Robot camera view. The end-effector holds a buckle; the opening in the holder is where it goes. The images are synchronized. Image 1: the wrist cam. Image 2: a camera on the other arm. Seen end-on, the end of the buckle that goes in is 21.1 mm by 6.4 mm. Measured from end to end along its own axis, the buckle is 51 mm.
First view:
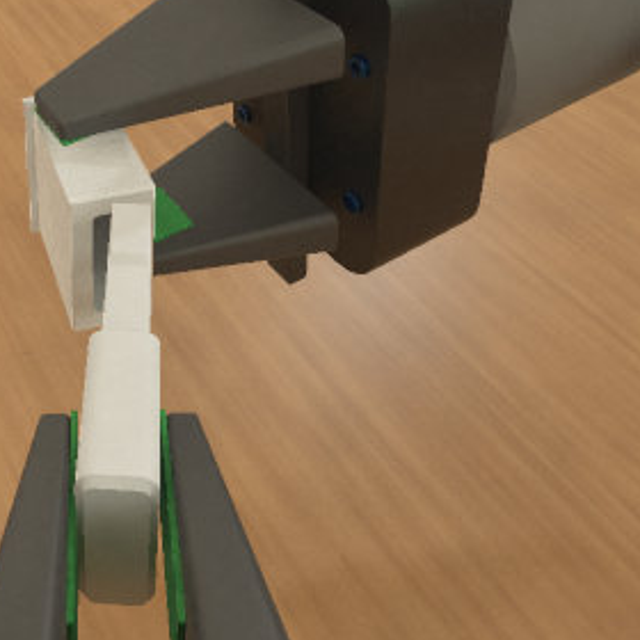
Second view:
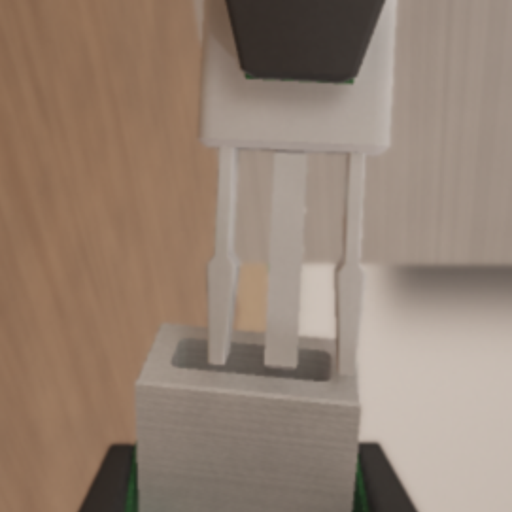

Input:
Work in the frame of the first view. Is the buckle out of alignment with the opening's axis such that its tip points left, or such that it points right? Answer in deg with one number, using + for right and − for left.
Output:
19
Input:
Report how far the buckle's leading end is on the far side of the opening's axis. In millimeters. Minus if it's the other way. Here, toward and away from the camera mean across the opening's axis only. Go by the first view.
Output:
-3.2
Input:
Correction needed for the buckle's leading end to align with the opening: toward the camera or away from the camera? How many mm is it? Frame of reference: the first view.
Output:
Away, 3.2 mm
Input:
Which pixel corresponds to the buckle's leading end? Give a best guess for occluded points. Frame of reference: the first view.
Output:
[131, 247]
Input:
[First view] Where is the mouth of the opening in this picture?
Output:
[113, 263]
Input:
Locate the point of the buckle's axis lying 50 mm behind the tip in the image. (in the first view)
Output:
[116, 545]
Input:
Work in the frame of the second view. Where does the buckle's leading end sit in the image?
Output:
[281, 363]
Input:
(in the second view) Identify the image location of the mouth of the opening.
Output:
[251, 358]
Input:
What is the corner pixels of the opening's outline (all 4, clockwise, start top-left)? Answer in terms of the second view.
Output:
[179, 337], [331, 351], [331, 382], [168, 367]
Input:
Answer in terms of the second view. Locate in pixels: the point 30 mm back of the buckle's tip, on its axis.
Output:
[292, 139]
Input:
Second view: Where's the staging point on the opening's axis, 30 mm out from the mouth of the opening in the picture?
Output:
[258, 154]
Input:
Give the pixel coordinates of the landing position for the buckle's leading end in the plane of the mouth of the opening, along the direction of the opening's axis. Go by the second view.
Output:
[280, 373]
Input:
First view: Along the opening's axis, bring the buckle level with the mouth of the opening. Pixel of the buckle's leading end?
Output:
[128, 241]
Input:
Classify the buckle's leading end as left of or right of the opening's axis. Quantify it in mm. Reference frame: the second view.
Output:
Right, 4.1 mm
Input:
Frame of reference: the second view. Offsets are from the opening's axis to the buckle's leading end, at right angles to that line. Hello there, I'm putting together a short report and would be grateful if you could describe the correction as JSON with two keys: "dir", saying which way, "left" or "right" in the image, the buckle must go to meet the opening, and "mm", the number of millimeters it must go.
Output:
{"dir": "left", "mm": 4.1}
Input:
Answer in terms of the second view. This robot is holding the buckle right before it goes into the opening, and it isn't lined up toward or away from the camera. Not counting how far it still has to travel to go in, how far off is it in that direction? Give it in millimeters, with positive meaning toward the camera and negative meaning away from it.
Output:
+2.9 mm
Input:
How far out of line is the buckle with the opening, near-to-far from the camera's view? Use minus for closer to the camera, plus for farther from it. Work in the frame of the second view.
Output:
-2.9 mm
